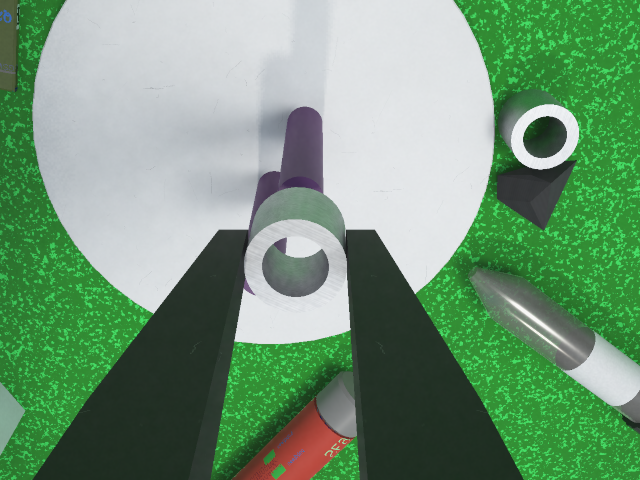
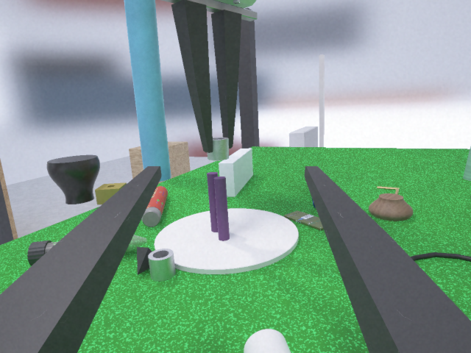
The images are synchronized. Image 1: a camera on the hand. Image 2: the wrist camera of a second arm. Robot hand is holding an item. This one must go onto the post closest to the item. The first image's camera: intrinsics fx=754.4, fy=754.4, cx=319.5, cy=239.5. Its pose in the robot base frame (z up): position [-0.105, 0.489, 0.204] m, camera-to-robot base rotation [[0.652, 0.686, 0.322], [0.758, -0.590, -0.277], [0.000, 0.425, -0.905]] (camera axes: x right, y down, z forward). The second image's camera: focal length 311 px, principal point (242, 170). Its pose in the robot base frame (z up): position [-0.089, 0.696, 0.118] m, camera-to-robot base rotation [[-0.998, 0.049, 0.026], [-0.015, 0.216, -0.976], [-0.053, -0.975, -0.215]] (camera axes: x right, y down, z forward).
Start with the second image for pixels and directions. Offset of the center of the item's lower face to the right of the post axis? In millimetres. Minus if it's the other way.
0
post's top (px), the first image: (300, 198)
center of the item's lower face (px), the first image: (298, 230)
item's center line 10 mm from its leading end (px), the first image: (296, 252)
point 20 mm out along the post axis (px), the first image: (297, 239)
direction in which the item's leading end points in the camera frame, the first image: [0.01, -0.39, 0.92]
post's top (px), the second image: (219, 177)
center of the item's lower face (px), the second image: (218, 158)
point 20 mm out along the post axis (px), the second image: (218, 153)
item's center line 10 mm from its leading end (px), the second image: (217, 146)
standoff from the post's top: 16 mm
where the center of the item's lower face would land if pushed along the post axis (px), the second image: (219, 177)
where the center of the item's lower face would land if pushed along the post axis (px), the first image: (300, 198)
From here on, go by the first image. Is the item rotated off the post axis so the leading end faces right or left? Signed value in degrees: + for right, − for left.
1
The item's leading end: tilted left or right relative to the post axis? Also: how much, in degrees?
right, 1°
